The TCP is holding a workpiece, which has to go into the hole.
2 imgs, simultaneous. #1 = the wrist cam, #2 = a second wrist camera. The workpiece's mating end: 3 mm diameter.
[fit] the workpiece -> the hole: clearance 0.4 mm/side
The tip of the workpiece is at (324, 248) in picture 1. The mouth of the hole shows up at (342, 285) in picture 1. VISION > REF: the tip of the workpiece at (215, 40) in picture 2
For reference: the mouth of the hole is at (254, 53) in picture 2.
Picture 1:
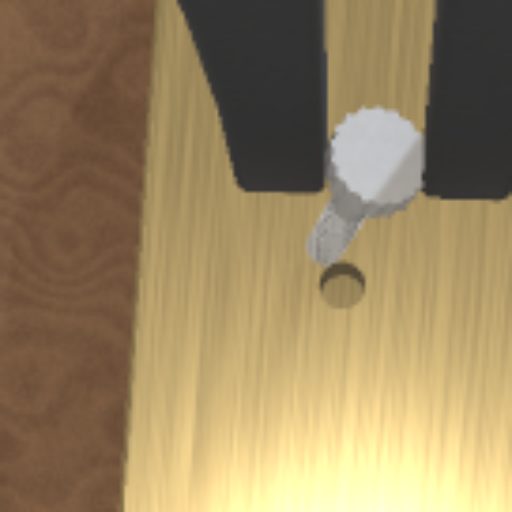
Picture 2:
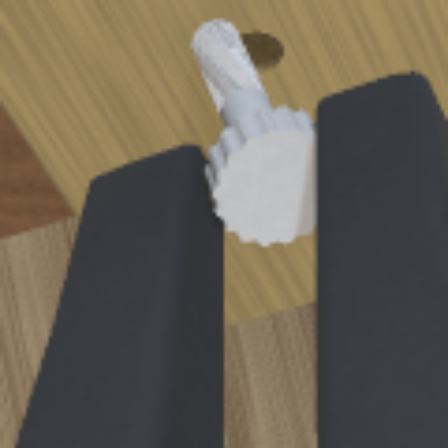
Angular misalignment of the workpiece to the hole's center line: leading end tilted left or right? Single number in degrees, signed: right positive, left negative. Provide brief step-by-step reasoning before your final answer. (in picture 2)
Leading end at (215, 40)
10 mm back along its center line: (252, 127)
If it were straight, that would be at (224, 167)
The difference has a component of 32.2 px right
At about 17.7 px/mm, that's 32.2 / 17.7 = 1.8 mm
Its rear end leans asin(1.8 / 10) = 10° that way, so its leading end points left
Answer: -10
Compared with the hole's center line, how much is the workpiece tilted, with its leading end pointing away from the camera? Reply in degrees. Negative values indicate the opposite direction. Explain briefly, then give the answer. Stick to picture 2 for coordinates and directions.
Leading end at (215, 40)
10 mm back along its center line: (252, 127)
If it were straight, that would be at (224, 167)
The difference has a component of 30.6 px closer to the camera
At about 11.92 px/mm, that's 30.6 / 11.92 = 2.6 mm
Its rear end leans asin(2.6 / 10) = 15° that way, so its leading end points farther from the camera
Answer: 15
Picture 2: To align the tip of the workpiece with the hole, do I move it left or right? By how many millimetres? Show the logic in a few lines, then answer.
Leading end at (215, 40), hole at (254, 53)
Gap along the axis ≈ 0.6 mm
Pushed straight in, it lands at (214, 33)
Its miss has a component of 37.8 px left
Scale that way ≈ 16.07 px/mm
Offset = 37.8 / 16.07 = 2.4 mm
Answer: Right, 2.4 mm
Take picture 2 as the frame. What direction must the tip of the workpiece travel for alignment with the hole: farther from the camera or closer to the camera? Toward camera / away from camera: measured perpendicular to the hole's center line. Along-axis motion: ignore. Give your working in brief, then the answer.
Picture 2: leading end at (215, 40), hole at (254, 53)
Picture 1: leading end at (324, 248), hole at (342, 285)
Let g be the gap along the axis, d the offset away from picture 2's camera, and s the offset to the right in picture 2
s ≈ -2.4 mm
In picture 2 it looks -1.0 mm out along the axis: 0.72 g + 0.69 d + 0.01 s = -1.0
In picture 1 it looks 2.9 mm out along the axis: 0.21 g - 0.9 d - 0.39 s = 2.9
Solving: g = 0.6 mm, d = -2.0 mm
Answer: Farther
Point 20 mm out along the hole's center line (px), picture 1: (340, 221)
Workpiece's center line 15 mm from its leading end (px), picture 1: (376, 162)
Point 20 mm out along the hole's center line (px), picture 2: (280, 328)
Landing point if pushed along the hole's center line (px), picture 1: (324, 249)
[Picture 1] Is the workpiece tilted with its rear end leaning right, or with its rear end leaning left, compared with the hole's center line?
Right
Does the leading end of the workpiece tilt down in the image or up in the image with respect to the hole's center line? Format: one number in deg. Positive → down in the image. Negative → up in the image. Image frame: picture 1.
10
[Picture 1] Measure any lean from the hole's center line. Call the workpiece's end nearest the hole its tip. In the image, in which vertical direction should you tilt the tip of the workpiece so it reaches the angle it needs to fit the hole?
Up
